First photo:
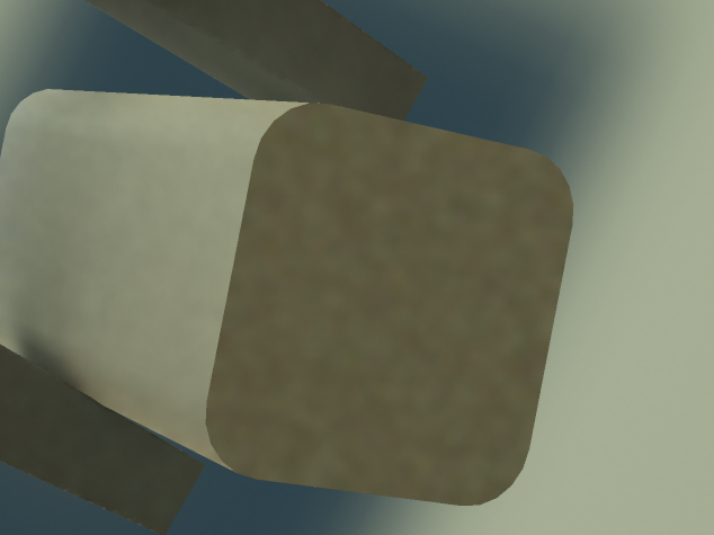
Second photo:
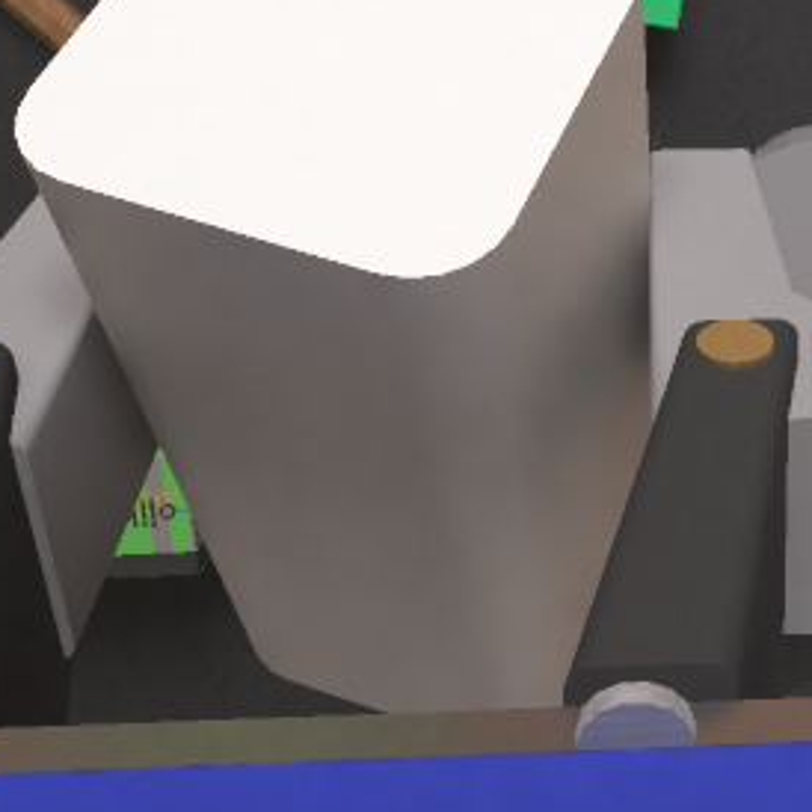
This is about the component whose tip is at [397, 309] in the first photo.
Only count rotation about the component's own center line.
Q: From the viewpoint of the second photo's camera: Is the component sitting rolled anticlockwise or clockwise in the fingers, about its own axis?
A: Clockwise

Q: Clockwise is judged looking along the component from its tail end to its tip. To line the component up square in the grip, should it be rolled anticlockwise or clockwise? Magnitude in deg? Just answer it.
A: Anticlockwise, 21 degrees

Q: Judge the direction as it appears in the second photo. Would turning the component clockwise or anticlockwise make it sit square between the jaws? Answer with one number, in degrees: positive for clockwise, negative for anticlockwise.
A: -21
